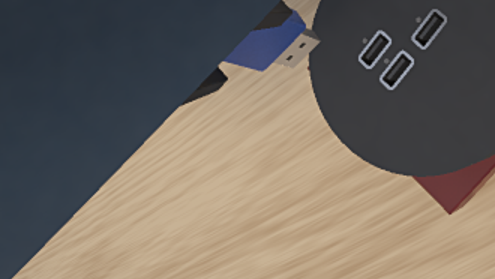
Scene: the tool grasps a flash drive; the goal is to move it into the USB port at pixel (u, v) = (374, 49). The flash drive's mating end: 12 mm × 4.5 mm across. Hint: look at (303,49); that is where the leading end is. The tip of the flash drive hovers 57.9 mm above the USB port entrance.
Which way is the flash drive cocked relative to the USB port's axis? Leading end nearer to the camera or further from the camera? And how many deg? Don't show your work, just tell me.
nearer, 3°

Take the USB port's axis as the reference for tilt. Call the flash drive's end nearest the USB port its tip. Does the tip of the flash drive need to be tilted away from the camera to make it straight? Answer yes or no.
yes

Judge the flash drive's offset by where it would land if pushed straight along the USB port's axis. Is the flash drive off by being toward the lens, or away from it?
Toward the lens, 5 mm.

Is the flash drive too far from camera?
No

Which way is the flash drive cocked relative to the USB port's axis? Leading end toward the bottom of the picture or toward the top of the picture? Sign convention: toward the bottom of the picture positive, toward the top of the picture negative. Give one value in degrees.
6

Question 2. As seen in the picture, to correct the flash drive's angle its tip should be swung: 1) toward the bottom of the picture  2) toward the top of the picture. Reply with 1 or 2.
2

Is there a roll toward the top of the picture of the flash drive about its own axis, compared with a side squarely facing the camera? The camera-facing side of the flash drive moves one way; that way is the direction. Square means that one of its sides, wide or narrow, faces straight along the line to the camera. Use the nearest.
no

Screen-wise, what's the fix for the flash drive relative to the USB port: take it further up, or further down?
Take it further up on the screen.

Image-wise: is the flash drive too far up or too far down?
Too far down

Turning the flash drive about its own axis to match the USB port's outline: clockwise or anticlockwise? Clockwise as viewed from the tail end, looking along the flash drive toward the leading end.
anticlockwise

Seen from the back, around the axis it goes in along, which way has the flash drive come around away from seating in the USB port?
Clockwise
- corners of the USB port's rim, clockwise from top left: (380,32), (389,41), (369,67), (360,58)
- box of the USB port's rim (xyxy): [360, 32, 389, 67]
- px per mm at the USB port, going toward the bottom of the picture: 2.6
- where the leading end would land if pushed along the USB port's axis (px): (384,61)
